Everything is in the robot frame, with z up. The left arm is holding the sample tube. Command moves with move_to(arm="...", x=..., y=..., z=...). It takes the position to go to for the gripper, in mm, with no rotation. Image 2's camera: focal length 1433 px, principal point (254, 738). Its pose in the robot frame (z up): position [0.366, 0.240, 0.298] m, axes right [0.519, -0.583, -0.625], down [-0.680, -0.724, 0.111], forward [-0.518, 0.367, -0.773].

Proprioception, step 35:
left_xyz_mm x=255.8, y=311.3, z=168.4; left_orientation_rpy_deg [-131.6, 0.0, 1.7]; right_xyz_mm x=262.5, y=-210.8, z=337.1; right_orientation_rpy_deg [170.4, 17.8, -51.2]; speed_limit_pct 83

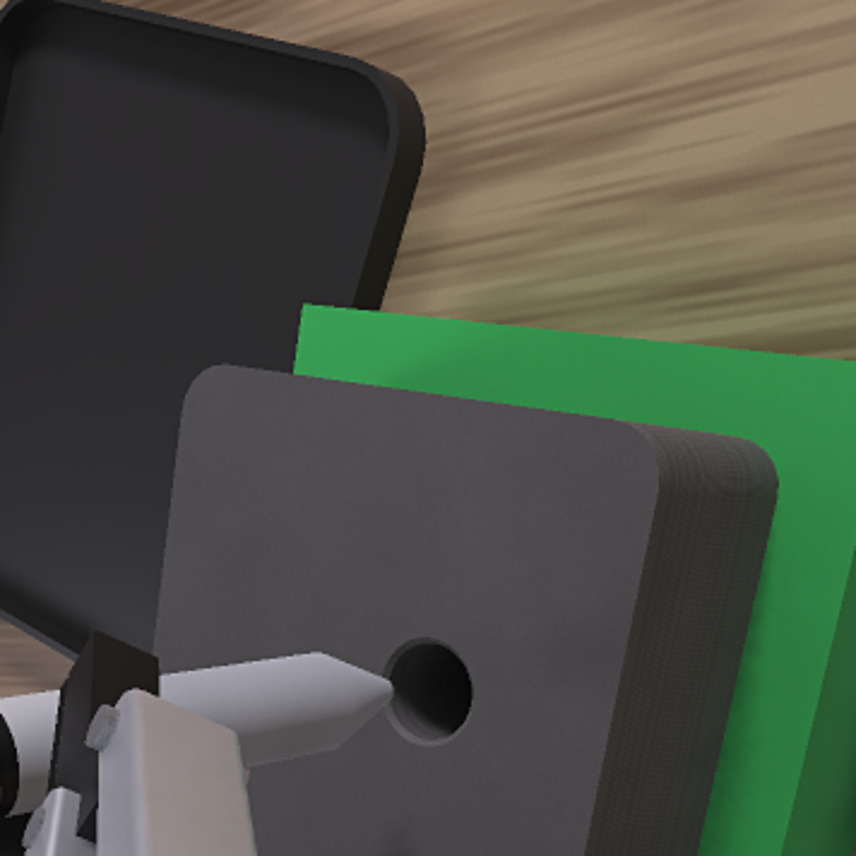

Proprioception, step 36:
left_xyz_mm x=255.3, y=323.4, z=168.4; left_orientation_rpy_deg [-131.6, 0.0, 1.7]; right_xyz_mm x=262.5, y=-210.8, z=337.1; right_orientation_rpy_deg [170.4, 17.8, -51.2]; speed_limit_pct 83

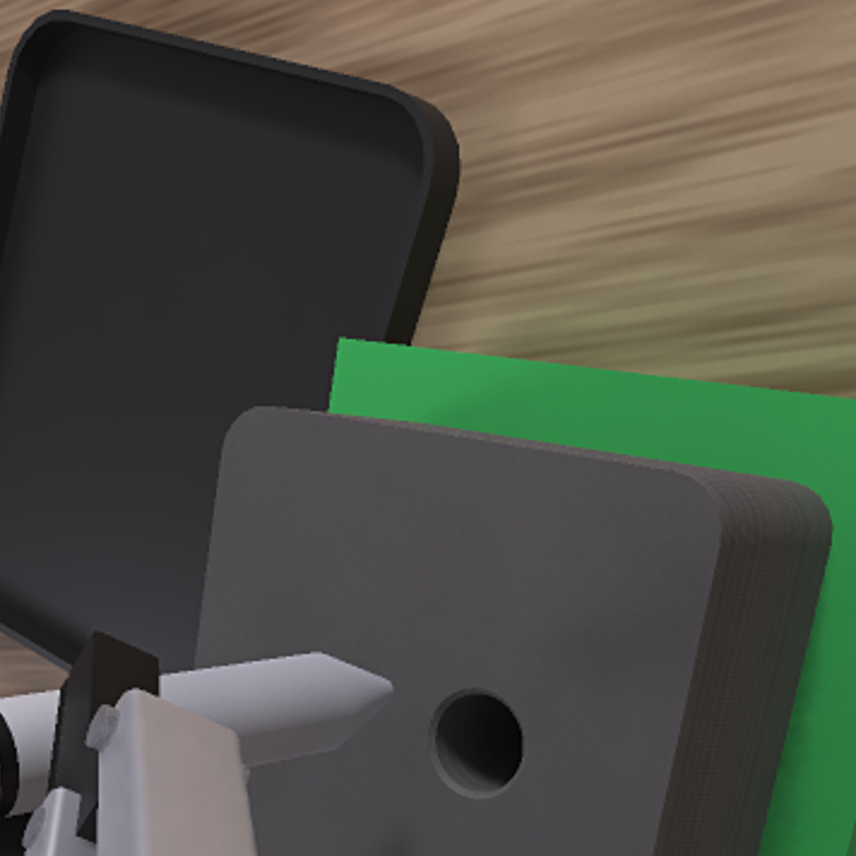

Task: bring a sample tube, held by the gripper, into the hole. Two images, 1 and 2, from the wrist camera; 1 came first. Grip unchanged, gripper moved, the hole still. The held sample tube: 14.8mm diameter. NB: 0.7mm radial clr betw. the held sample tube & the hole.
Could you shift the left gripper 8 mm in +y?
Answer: move_to(arm="left", x=255.3, y=331.4, z=168.4)
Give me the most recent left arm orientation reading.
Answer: [-131.6, 0.0, 1.7]
